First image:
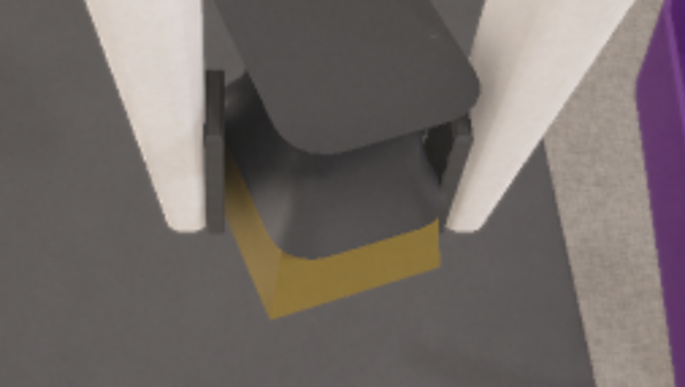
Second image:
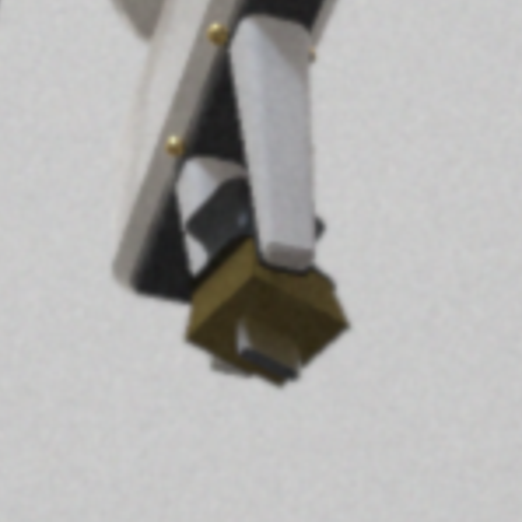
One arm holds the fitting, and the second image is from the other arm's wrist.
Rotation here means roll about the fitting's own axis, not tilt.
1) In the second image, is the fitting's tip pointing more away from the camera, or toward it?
toward
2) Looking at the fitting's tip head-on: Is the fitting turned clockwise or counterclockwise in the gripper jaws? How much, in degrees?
clockwise, 20°
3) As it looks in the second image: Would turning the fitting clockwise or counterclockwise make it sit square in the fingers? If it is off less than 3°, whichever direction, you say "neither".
counterclockwise
